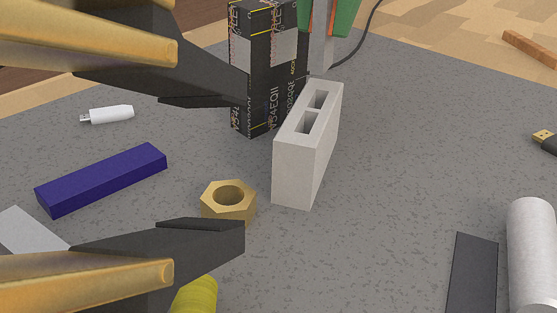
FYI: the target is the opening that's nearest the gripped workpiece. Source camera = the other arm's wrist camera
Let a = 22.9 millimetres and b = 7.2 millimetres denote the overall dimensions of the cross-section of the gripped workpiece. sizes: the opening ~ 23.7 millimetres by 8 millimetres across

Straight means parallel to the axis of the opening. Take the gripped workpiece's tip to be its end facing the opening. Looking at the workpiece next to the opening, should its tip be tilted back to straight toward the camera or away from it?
Its tip should be tilted back away from the camera.

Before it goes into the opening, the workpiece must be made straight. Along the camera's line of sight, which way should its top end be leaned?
Toward the camera

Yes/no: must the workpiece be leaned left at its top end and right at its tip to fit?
no

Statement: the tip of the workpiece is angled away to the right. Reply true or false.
true
